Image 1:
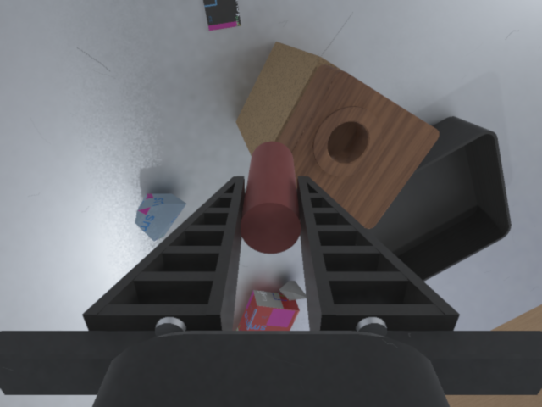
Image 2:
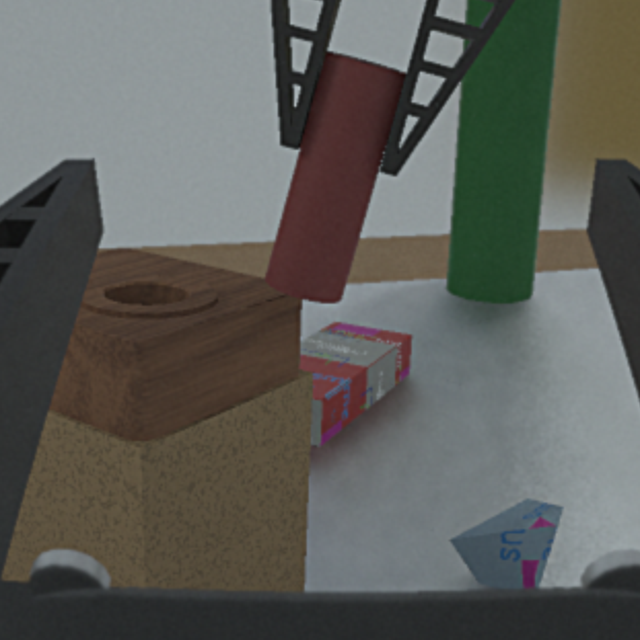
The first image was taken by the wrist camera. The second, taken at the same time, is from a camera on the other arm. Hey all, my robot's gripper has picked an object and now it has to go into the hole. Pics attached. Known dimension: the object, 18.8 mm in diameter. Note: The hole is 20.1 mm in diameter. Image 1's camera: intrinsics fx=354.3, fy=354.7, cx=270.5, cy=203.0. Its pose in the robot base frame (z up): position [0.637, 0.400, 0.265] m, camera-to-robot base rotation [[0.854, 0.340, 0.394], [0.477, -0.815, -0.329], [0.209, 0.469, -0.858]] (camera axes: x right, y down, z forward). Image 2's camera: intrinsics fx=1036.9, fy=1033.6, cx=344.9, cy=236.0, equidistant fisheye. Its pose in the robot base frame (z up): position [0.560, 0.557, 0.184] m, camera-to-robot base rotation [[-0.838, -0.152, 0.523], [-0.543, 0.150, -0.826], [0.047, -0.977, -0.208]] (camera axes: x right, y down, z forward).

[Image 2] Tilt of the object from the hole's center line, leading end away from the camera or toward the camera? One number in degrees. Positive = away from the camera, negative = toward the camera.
2
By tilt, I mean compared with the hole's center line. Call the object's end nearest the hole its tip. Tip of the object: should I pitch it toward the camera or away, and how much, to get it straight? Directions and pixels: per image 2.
Toward, 2°
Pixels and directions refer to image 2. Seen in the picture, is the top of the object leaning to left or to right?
right
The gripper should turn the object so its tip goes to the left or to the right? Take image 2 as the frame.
So the tip goes to the right.
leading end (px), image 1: (272, 161)
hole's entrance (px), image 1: (348, 143)
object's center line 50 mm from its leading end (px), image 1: (270, 221)
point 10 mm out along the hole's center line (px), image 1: (357, 150)
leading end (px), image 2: (303, 288)
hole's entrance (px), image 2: (146, 292)
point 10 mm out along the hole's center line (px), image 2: (146, 251)
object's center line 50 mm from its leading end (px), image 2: (361, 82)
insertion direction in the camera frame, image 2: [-0.05, 0.98, 0.21]
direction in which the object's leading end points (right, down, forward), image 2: [-0.27, 0.94, 0.21]
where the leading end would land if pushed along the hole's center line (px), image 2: (303, 297)
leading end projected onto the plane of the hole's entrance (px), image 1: (271, 159)
